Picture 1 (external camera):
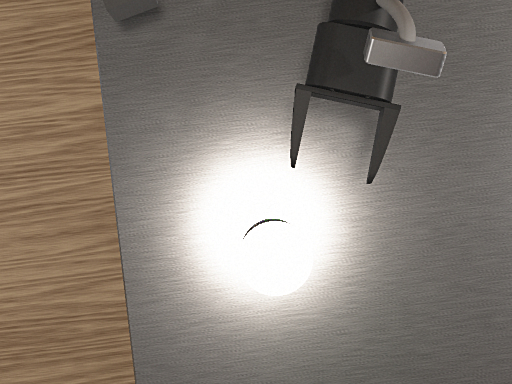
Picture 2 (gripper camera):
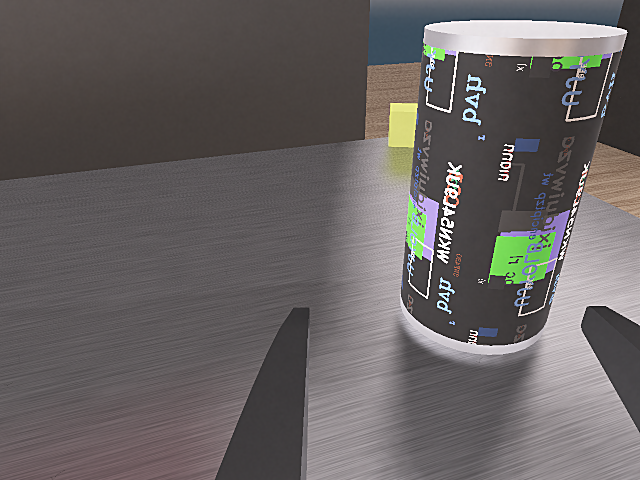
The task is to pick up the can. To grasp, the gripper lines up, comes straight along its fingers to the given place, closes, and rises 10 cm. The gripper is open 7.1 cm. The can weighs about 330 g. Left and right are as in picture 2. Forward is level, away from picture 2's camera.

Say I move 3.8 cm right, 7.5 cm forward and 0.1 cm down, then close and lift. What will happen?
It's held firmly, and lifts cleanly.

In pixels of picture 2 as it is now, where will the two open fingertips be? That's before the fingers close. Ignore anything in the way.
(407, 200) and (586, 199)
